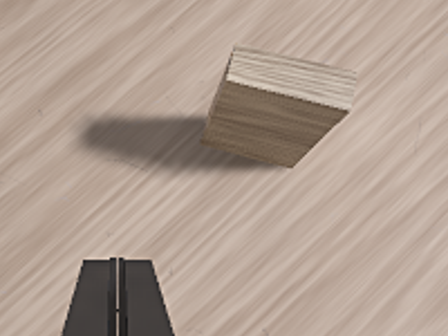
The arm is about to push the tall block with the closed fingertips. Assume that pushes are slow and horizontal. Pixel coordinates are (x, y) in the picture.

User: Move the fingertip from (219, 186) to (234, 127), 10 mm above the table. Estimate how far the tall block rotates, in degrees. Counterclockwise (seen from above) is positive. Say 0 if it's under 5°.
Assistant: -31
